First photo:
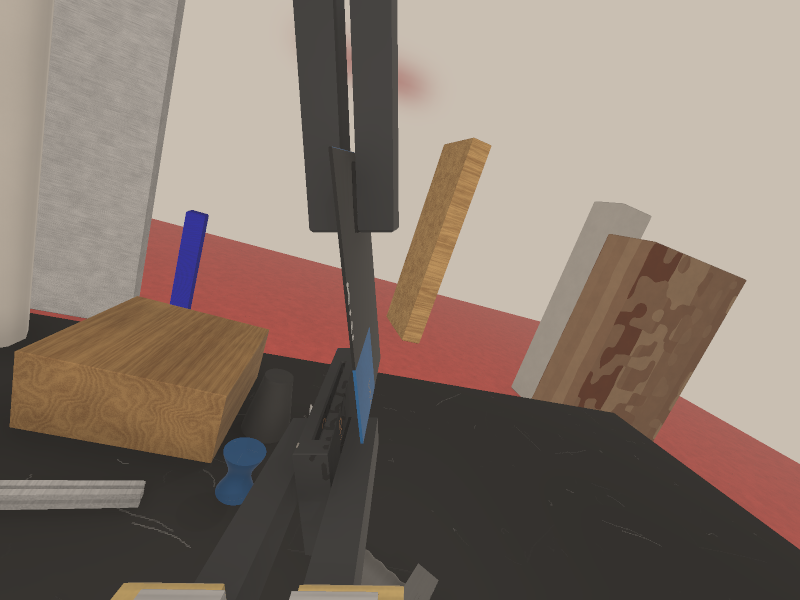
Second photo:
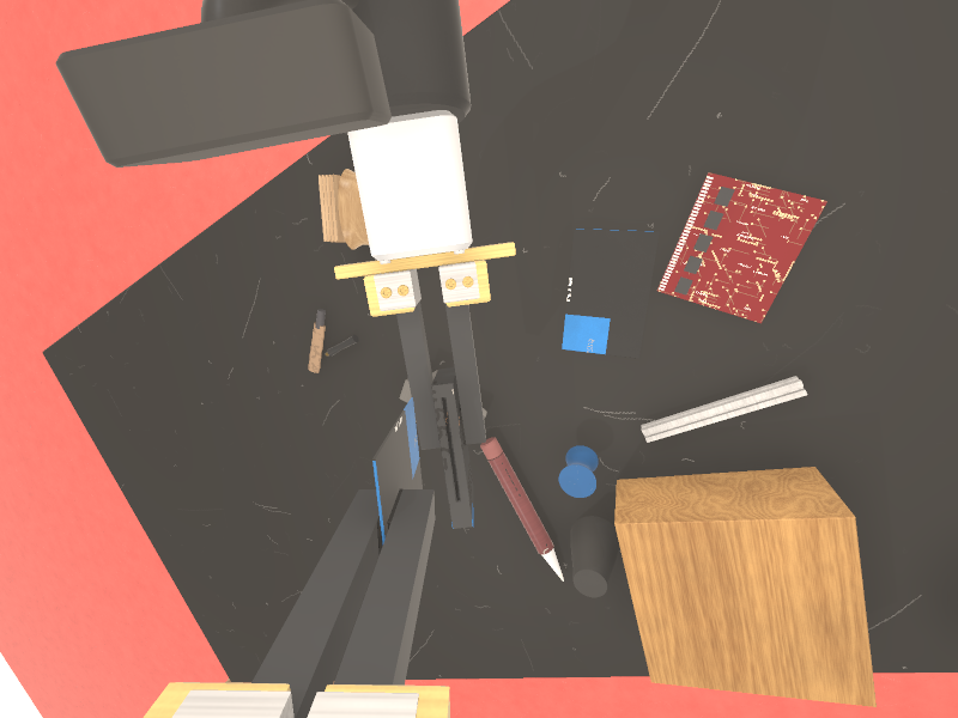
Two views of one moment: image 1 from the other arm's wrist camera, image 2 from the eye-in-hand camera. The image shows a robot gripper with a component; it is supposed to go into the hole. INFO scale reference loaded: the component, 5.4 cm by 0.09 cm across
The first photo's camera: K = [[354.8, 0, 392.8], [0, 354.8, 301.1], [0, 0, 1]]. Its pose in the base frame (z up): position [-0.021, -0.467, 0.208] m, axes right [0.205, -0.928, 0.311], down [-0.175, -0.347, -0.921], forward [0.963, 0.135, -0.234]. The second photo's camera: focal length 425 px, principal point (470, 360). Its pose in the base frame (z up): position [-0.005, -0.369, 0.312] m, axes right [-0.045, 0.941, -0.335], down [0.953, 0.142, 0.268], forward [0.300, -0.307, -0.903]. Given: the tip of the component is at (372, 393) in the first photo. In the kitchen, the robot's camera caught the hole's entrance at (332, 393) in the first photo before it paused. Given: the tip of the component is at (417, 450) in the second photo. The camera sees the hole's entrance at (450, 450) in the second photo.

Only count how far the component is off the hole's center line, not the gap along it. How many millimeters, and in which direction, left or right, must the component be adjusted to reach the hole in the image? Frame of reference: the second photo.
16.2 mm, right

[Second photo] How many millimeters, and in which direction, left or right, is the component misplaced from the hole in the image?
16.2 mm, left

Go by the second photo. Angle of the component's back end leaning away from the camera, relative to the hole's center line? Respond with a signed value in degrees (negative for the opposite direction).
-4

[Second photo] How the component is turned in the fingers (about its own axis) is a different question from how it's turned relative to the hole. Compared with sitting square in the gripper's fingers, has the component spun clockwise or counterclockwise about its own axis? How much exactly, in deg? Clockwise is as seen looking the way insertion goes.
5° counterclockwise

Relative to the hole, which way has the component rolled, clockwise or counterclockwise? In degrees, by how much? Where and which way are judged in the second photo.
2° clockwise

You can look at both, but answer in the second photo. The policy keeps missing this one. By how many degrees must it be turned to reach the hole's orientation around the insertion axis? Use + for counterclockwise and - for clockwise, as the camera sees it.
2°

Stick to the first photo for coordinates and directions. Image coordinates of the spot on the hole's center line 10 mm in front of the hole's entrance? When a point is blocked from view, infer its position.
(330, 370)

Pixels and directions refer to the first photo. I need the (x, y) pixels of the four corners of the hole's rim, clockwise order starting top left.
(341, 362), (345, 362), (319, 437), (314, 437)

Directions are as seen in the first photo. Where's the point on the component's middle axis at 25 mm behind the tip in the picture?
(367, 334)

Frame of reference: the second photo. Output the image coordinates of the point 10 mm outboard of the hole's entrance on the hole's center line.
(449, 458)

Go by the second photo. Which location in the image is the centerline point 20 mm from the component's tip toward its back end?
(412, 465)

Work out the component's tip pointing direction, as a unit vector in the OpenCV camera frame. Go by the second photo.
[-0.01, -0.12, 0.99]

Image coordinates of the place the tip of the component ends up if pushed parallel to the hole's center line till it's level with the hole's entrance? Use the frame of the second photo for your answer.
(418, 449)

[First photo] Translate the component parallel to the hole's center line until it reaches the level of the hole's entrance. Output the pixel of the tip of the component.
(372, 396)

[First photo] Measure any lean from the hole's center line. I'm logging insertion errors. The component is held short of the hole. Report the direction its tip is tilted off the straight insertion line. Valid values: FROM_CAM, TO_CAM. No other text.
FROM_CAM

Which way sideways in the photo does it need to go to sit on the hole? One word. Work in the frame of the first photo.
left

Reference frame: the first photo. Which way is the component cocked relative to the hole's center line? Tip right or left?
Right

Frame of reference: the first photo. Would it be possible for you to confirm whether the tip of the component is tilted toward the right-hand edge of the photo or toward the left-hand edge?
It is tilted toward the right-hand edge.
